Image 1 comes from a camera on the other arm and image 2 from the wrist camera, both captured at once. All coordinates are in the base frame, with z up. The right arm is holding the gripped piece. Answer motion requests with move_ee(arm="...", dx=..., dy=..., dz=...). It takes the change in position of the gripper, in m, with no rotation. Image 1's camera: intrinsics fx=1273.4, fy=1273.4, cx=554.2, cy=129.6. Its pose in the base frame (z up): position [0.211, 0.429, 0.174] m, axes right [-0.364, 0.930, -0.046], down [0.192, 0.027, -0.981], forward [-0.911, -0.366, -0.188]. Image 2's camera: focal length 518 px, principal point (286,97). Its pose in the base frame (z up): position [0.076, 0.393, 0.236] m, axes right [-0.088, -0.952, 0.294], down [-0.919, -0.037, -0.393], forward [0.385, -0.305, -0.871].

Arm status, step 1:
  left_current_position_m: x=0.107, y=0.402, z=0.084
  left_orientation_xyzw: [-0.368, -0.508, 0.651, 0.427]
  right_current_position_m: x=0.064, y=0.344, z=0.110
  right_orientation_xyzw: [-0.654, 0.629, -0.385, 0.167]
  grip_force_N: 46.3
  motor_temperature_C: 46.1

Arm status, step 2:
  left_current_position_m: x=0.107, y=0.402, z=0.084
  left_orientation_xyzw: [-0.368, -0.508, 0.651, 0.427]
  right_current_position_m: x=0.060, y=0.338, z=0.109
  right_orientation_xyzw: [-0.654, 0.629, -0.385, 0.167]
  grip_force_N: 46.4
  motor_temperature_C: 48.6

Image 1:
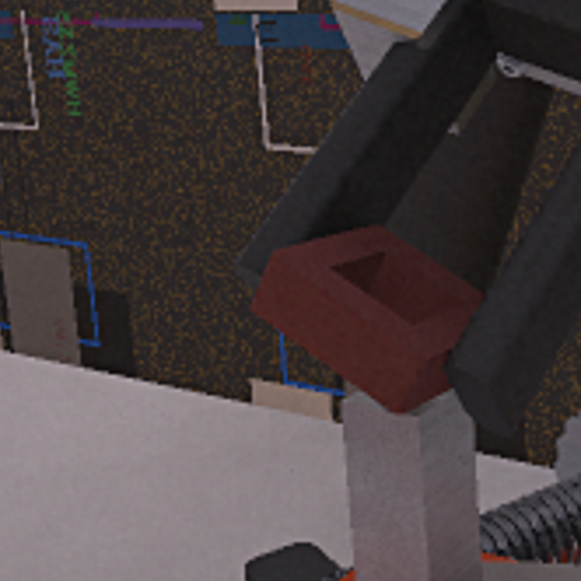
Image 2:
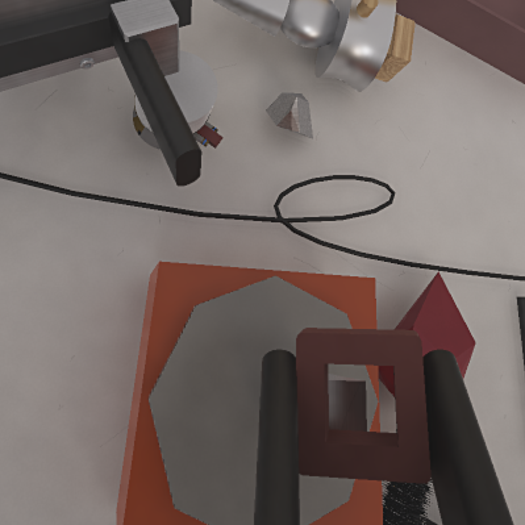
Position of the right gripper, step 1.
x=0.064, y=0.344, z=0.110
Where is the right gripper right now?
x=0.060, y=0.338, z=0.109
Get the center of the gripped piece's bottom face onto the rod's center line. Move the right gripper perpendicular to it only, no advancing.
move_ee(arm="right", dx=-0.005, dy=0.002, dz=0.000)
